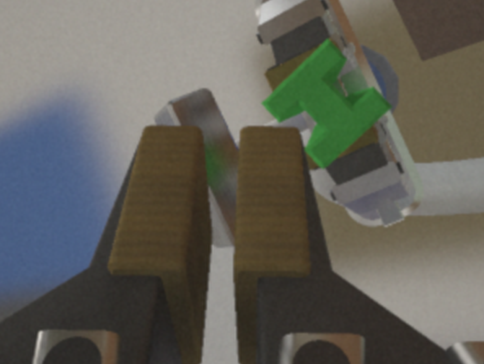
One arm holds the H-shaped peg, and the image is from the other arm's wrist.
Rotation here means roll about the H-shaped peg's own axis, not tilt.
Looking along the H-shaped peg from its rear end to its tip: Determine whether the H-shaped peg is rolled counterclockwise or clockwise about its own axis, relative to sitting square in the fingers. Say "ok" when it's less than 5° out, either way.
Clockwise
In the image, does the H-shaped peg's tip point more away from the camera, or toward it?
Toward
